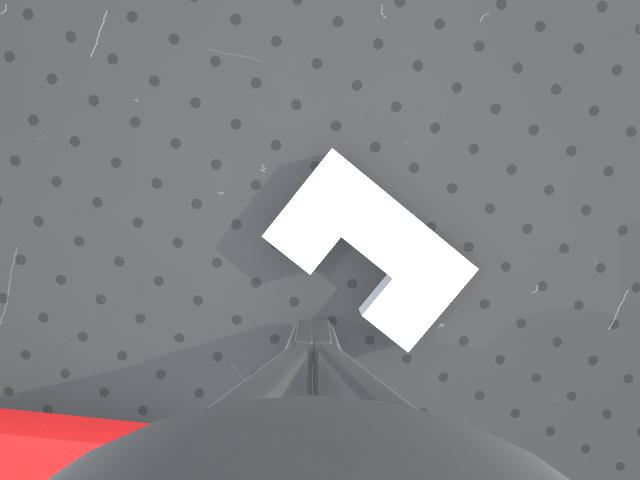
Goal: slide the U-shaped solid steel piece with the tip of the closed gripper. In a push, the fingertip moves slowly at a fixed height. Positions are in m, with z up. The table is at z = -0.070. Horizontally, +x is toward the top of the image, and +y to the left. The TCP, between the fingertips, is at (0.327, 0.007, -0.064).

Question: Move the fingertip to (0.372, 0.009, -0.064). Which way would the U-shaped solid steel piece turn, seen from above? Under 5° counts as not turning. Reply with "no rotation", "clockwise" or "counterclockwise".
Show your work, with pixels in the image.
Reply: The push goes from (313, 350) to (309, 237).
In the image, it goes mostly up.
The center of mass is at (372, 247).
The push's line passes left of the center of mass.
Pushing up, left of the center of mass, turns it clockwise.
Answer: clockwise

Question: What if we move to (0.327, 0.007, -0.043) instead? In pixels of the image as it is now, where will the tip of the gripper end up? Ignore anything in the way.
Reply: (312, 373)

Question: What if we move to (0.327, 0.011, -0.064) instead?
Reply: (305, 350)
